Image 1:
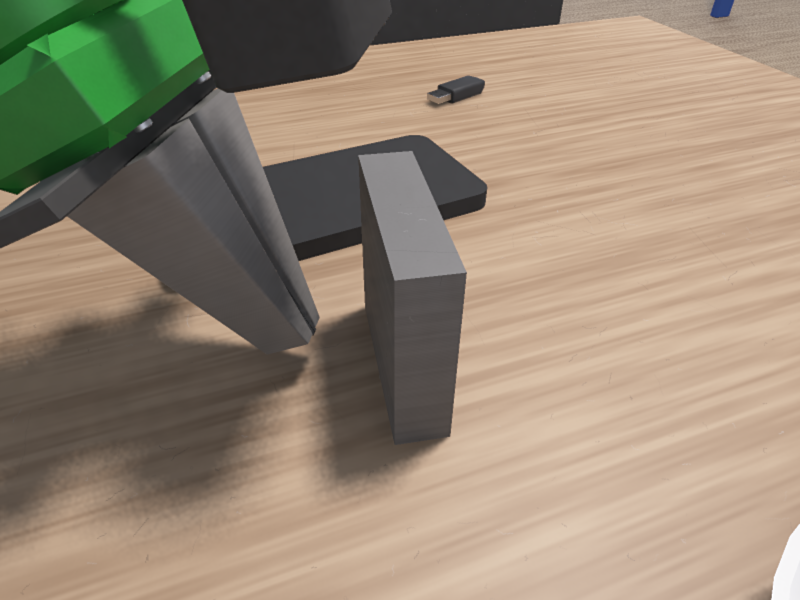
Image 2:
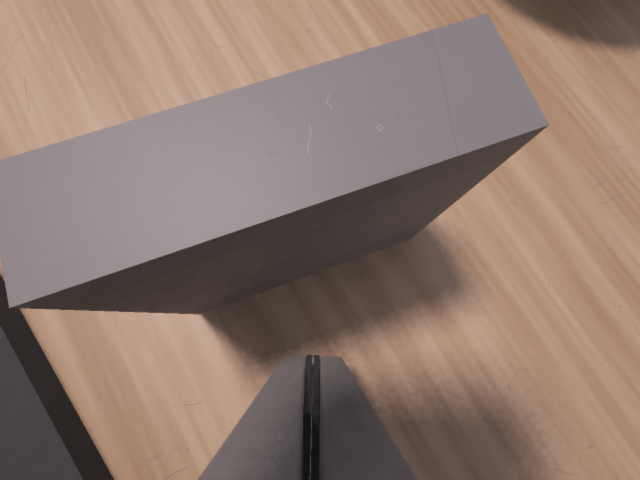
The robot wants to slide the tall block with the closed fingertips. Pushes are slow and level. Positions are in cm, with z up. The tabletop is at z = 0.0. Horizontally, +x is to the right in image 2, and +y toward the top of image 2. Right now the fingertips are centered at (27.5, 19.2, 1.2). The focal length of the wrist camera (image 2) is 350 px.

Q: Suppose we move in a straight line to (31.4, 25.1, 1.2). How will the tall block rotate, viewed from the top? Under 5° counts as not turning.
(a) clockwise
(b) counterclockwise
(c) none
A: b
